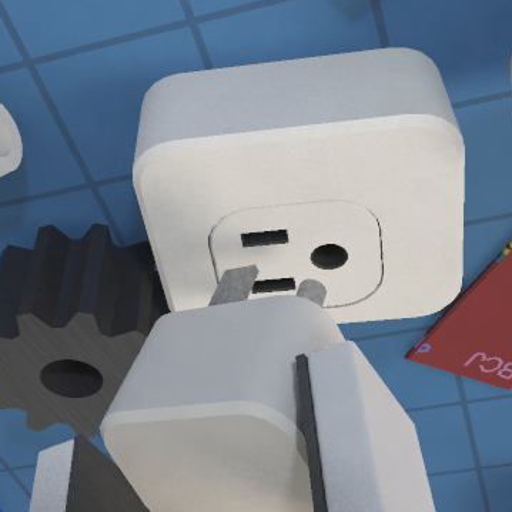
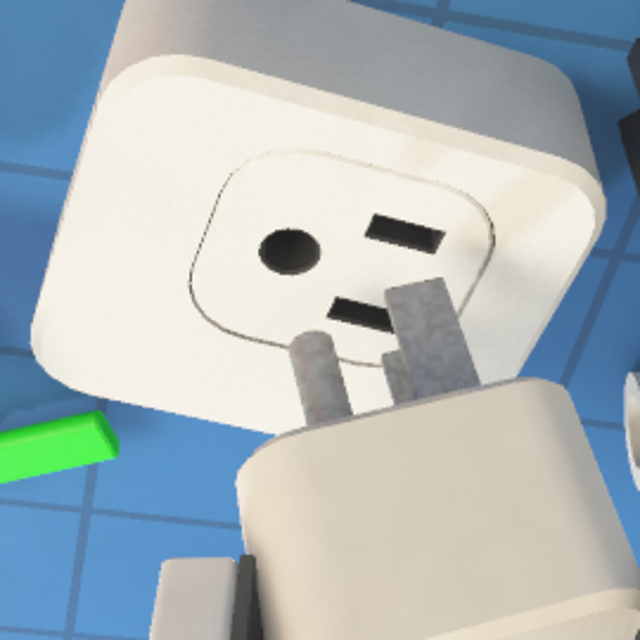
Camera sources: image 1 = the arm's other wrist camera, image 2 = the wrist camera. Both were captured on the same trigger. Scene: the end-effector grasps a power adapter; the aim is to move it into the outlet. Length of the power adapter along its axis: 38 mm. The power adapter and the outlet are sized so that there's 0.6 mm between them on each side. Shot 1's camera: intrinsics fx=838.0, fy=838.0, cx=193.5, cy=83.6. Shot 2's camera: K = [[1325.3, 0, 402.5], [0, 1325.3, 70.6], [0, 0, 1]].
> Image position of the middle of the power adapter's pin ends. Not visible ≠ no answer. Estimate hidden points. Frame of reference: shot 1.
[283, 292]

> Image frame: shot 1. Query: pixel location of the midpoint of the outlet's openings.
[296, 259]

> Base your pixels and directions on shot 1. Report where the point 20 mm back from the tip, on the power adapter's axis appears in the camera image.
[250, 379]

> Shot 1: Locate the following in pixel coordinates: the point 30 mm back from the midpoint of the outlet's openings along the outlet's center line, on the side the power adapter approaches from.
[309, 407]

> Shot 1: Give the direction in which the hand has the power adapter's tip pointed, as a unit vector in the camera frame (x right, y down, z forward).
[0.35, -0.48, 0.81]

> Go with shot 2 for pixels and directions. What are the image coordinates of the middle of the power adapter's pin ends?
[363, 328]

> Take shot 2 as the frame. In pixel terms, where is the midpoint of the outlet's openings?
[341, 264]

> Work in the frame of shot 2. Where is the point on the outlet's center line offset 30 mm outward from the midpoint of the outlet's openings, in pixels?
[342, 487]

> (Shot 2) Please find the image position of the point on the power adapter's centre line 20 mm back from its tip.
[415, 503]

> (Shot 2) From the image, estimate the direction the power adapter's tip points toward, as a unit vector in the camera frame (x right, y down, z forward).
[-0.27, -0.71, 0.65]

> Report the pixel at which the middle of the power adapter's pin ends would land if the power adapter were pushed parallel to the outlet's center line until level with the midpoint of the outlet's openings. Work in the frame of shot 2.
[362, 276]

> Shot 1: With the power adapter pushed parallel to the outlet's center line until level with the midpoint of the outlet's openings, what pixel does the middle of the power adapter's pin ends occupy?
[281, 258]

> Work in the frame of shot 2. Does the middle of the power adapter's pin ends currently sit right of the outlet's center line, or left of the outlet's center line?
right

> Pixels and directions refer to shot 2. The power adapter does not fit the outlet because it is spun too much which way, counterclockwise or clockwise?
counterclockwise

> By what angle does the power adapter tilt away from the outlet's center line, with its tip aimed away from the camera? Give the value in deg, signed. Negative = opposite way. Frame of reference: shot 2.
-14

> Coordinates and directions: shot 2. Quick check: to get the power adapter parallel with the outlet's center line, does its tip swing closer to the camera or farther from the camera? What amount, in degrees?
14° farther

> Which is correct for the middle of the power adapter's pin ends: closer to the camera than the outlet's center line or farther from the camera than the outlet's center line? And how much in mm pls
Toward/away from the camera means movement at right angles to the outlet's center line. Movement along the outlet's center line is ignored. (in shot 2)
1.8 mm farther

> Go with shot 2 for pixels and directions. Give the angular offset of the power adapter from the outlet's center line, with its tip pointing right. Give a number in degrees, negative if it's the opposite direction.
-13

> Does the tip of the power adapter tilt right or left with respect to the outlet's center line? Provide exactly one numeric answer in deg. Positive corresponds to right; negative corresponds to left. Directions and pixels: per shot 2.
-13
